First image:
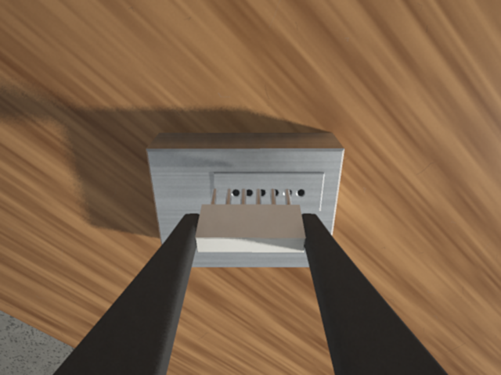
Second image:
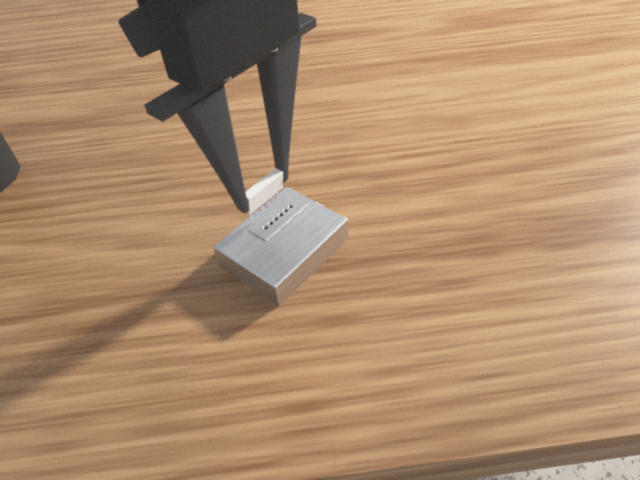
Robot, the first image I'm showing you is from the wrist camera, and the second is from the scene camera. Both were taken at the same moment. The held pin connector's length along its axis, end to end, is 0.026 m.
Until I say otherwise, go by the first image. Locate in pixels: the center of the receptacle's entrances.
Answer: (268, 193)

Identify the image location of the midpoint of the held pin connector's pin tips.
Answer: (250, 190)

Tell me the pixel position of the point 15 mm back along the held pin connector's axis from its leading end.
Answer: (250, 219)

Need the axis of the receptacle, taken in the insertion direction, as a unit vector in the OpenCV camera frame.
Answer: [0.00, -0.46, 0.89]

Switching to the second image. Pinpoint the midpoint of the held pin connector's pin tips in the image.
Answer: (263, 208)

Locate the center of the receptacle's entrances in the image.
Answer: (278, 216)

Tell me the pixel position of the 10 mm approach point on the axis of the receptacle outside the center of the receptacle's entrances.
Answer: (276, 206)

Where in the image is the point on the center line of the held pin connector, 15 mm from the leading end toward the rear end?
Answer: (263, 194)

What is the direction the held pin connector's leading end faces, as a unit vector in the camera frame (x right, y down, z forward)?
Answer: [-0.07, 0.58, 0.81]

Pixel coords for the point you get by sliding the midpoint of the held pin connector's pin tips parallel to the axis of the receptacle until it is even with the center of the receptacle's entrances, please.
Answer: (265, 218)

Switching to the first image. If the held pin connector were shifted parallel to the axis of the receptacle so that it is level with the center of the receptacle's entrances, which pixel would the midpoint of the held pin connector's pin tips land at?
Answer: (250, 179)

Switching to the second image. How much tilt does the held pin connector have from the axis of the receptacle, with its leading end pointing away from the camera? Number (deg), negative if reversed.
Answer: 8.0

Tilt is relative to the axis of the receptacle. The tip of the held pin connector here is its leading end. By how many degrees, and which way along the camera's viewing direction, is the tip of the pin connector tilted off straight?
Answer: 8.0° away from the camera

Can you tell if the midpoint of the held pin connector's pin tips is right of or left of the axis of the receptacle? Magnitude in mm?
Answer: 9 mm left

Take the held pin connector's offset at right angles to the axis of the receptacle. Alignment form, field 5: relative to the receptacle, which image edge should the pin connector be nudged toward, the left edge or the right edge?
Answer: Right edge
